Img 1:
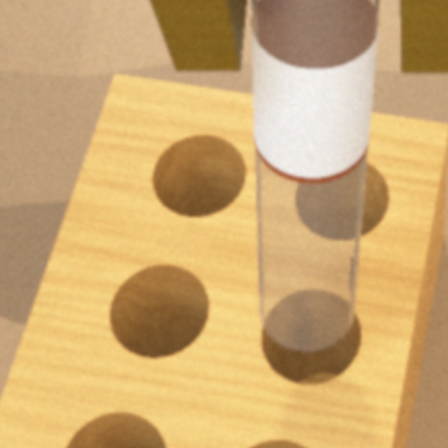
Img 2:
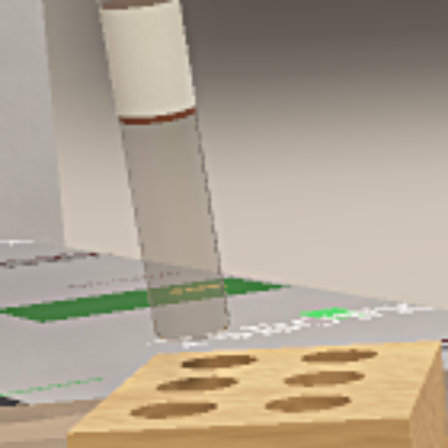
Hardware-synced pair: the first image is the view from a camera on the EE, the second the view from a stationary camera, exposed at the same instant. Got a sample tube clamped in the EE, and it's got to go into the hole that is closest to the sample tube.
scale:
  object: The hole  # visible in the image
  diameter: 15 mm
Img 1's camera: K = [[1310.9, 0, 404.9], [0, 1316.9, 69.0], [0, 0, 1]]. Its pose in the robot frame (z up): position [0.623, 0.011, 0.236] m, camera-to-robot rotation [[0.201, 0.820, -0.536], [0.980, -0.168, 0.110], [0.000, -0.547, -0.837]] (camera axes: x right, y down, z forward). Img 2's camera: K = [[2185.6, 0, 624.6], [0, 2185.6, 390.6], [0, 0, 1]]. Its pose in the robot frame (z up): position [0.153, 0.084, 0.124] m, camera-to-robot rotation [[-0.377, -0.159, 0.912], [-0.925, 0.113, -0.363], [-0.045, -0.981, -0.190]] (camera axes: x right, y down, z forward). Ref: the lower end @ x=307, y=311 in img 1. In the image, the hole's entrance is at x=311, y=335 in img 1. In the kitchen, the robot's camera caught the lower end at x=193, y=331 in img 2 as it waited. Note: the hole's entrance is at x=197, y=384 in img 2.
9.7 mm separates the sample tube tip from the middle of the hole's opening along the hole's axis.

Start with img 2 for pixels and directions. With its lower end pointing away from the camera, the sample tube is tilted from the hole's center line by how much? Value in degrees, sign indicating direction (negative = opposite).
8
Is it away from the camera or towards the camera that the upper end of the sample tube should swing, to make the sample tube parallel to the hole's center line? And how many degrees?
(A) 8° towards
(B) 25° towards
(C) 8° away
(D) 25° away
C
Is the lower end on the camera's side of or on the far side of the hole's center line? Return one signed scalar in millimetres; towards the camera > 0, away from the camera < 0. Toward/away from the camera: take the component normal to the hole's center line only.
-0.3
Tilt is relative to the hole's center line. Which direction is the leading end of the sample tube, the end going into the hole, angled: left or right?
right
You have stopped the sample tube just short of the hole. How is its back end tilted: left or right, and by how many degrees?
Left, 4°
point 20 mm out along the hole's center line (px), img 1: x=302, y=279
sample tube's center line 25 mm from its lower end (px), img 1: x=309, y=210
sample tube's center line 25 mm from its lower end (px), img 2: x=171, y=199
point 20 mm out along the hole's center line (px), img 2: x=188, y=276
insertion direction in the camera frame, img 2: [0.05, 0.98, 0.19]
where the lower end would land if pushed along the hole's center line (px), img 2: x=197, y=384
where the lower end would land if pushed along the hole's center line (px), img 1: x=311, y=337
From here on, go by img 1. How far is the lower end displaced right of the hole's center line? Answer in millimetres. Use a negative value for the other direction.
-0.1
